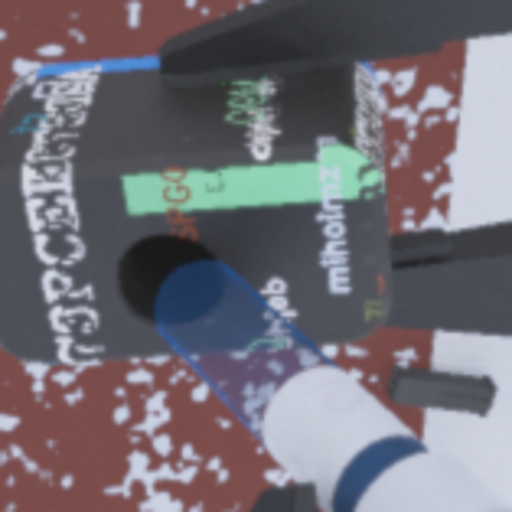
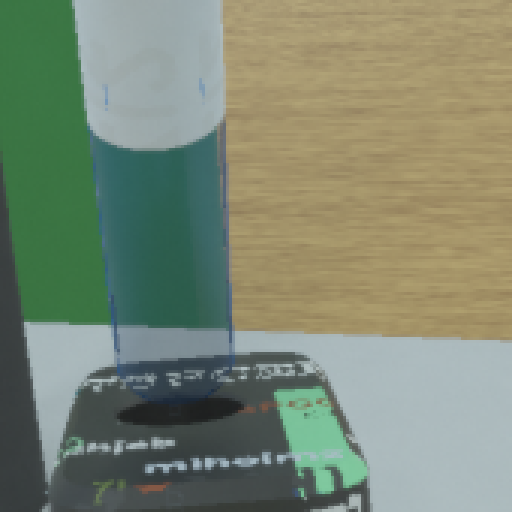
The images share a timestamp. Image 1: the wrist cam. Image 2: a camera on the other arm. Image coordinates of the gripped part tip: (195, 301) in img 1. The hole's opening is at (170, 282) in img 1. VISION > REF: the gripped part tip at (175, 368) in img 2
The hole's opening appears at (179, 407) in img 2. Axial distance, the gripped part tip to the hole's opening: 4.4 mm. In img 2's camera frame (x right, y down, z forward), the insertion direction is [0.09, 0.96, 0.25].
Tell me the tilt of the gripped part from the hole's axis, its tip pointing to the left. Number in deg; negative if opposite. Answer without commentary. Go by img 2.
0.4

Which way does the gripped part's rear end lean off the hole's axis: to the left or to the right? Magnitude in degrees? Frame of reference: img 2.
Right, 0.4°

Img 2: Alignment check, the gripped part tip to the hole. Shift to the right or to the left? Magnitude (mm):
Right, 0.1 mm

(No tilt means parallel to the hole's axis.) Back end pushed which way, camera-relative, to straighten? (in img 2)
Away from the camera.

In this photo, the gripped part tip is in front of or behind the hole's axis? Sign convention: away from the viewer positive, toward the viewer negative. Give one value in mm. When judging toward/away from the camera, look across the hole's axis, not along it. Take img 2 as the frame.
-3.2
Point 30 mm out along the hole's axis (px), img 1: (140, 446)
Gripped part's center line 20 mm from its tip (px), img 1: (280, 385)
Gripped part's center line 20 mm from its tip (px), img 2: (161, 180)
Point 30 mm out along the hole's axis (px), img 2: (151, 71)
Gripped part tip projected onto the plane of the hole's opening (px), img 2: (179, 416)
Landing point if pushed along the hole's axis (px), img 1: (198, 280)

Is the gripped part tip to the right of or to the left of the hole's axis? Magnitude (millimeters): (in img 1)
Right, 3.1 mm

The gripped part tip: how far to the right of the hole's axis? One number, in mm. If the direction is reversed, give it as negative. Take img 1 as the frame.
3.1

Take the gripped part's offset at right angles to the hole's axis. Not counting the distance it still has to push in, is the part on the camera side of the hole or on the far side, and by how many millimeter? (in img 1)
On the camera side, 0.8 mm.
